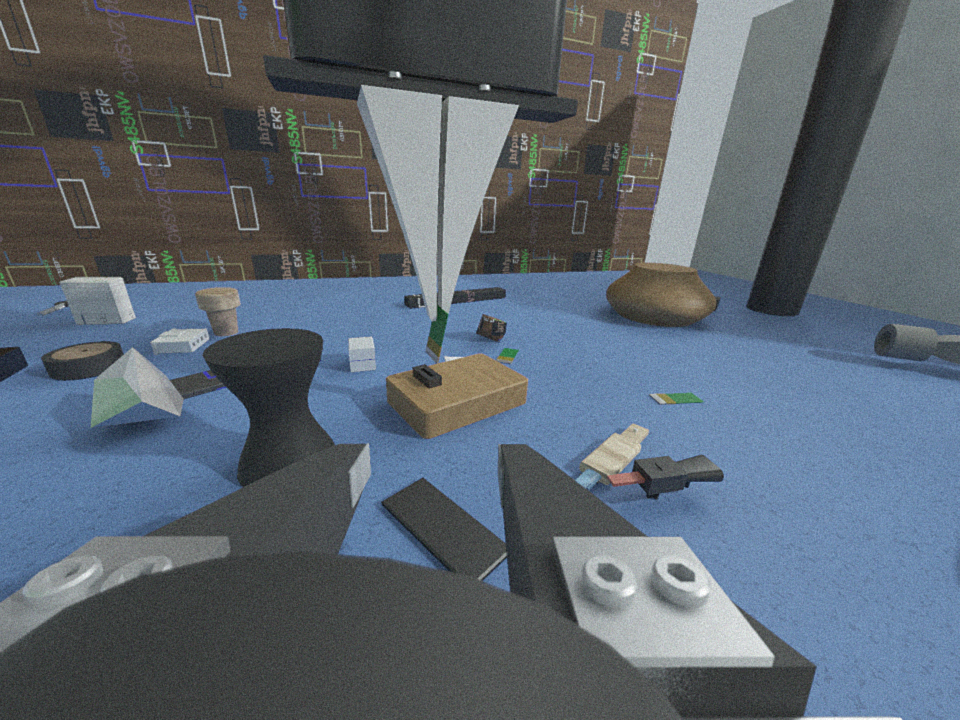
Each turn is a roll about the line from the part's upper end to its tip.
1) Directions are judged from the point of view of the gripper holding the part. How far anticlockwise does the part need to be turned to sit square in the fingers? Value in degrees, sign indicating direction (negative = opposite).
-19
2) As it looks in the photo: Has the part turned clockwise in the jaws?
no
